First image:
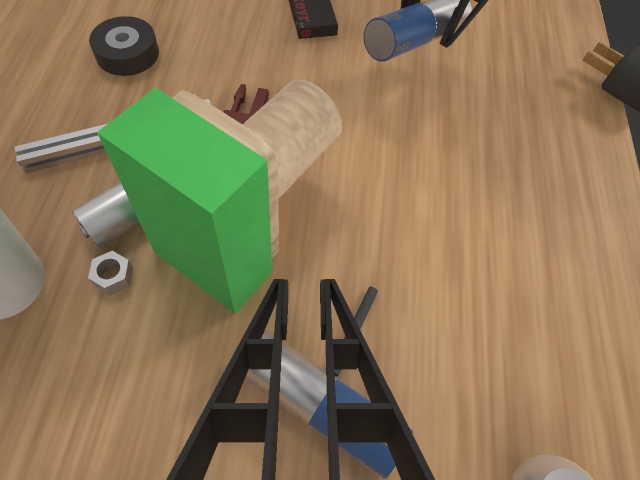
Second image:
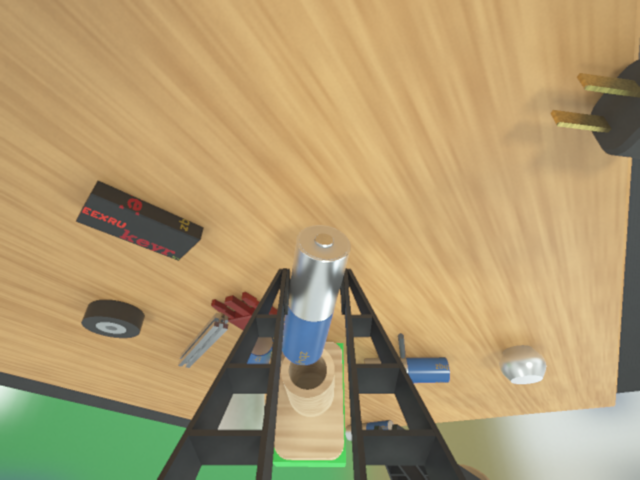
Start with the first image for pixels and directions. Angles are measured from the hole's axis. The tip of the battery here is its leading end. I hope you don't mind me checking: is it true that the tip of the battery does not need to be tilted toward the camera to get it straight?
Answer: Yes
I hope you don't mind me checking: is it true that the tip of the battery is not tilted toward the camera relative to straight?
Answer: No
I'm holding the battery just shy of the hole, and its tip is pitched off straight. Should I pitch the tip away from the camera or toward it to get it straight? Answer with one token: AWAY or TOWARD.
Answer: AWAY
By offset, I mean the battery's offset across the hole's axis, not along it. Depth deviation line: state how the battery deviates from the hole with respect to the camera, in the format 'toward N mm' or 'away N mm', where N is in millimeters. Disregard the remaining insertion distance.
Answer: toward 4.9 mm
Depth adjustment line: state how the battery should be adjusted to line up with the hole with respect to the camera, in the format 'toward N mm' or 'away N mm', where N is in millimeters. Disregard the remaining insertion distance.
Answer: away 4.9 mm
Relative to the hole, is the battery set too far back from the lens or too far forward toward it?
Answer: Too far forward toward the lens, 4.9 mm.
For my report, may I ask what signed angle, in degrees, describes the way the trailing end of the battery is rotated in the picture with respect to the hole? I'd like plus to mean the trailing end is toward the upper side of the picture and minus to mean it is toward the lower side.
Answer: -15°
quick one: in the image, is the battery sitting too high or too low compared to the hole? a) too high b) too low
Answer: a
